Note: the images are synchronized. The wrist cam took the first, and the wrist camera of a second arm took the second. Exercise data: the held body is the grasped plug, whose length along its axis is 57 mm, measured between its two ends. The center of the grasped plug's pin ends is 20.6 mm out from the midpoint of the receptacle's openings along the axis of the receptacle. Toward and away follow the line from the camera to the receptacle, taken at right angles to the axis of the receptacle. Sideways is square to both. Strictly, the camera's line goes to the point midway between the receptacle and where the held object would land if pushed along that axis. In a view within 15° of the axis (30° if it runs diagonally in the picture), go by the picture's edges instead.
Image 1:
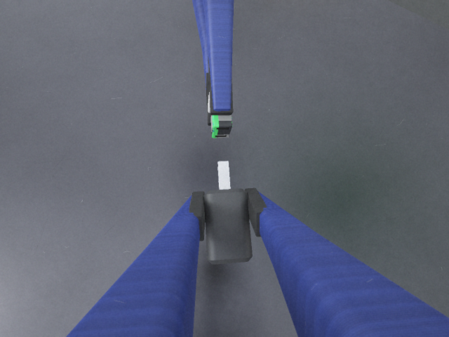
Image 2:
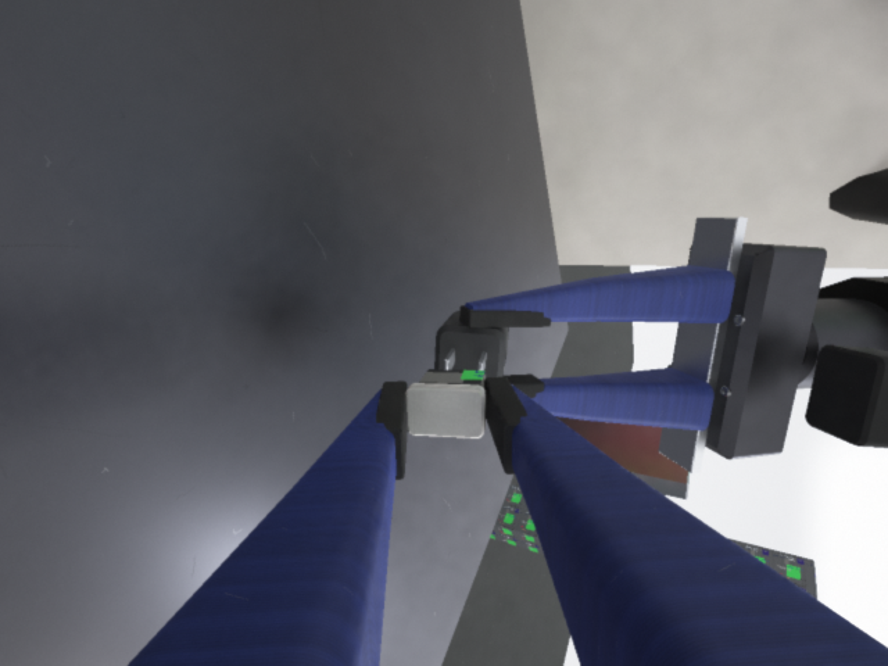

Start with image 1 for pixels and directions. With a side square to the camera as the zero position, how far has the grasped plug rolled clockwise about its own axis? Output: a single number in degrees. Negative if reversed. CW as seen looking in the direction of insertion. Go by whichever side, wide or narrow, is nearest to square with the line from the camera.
2
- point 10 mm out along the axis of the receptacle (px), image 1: [222, 147]
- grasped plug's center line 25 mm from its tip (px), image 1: [225, 204]
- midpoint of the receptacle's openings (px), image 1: [221, 132]
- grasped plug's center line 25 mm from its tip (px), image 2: [470, 352]
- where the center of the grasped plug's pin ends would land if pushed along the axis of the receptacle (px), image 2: [454, 387]
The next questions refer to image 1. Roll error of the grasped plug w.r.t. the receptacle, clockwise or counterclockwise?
counterclockwise
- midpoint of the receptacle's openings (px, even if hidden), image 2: [456, 386]
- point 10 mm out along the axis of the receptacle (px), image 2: [461, 377]
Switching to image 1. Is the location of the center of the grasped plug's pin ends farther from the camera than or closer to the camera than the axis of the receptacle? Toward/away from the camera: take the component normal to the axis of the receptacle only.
farther
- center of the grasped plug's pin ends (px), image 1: [222, 163]
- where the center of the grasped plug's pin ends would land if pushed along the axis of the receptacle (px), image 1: [220, 133]
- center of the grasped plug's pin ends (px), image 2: [462, 369]
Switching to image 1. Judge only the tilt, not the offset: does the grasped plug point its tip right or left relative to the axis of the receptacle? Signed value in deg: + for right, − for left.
0
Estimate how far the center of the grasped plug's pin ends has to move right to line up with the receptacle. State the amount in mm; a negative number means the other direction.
0.6
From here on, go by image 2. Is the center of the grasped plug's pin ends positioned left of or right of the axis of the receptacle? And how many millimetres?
0.6 mm left
